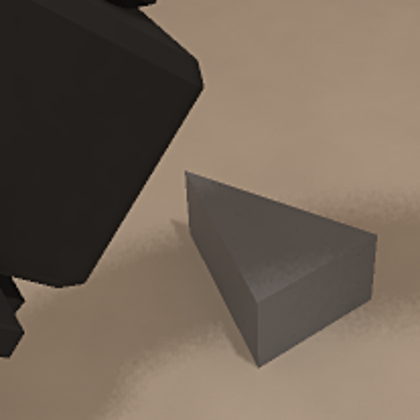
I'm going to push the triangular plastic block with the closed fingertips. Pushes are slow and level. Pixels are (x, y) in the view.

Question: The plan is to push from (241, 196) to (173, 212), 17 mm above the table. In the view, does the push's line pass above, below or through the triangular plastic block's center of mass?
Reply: Above it

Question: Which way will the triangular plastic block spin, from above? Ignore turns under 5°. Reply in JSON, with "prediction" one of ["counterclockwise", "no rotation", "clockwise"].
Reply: {"prediction": "counterclockwise"}
